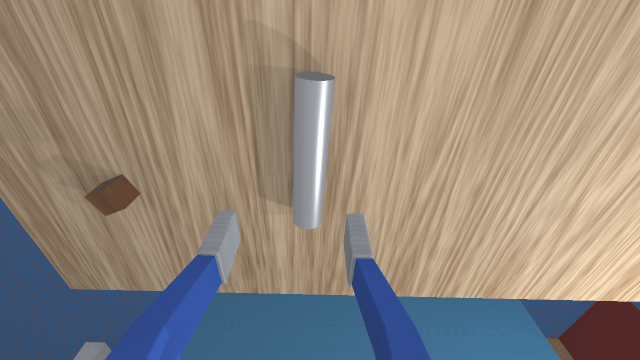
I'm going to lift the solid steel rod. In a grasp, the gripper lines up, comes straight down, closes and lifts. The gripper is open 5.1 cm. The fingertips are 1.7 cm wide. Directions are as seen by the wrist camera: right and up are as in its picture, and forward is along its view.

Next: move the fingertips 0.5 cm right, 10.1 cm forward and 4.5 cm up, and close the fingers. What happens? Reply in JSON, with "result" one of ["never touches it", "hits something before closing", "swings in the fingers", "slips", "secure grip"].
{"result": "secure grip"}
